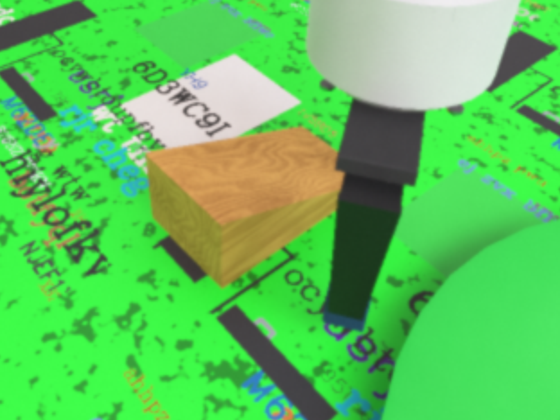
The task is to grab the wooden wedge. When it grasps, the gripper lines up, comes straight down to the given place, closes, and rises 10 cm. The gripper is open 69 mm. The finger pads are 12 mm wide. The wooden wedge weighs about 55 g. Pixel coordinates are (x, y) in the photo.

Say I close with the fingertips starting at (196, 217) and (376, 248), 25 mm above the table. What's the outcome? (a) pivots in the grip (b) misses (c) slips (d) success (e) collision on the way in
e
